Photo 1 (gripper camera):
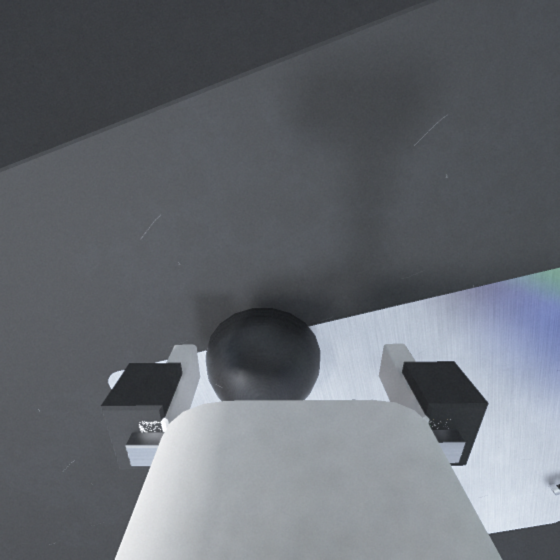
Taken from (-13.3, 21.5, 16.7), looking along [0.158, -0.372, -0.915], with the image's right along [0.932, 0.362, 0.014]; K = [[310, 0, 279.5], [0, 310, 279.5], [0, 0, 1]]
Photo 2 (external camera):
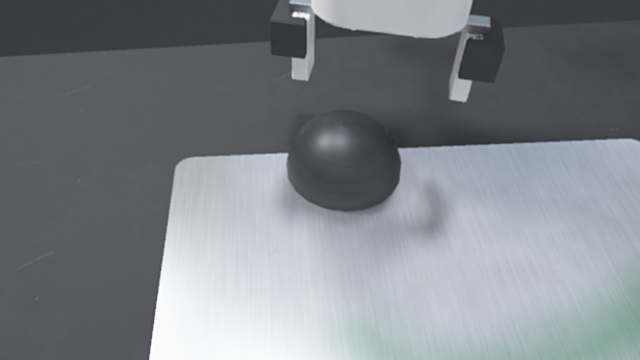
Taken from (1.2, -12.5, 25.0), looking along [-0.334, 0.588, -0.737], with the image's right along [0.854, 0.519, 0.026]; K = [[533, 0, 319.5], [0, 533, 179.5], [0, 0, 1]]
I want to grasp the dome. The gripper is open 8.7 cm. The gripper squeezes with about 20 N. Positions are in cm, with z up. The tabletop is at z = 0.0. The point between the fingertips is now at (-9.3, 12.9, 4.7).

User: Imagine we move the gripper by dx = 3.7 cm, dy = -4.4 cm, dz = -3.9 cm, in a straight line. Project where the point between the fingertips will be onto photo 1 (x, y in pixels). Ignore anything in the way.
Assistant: (313, 389)

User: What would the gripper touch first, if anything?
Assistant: The dome

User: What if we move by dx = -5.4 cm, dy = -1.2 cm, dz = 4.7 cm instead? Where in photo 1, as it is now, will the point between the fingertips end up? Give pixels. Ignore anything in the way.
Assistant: (128, 433)

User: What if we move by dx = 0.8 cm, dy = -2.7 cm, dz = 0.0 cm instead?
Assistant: (285, 404)

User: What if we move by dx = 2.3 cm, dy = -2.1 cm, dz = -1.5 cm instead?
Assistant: (312, 383)

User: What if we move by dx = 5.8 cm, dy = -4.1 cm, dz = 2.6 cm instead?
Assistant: (371, 493)

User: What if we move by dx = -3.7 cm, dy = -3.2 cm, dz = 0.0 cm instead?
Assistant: (196, 387)

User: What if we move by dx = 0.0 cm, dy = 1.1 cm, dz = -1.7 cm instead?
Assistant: (296, 323)
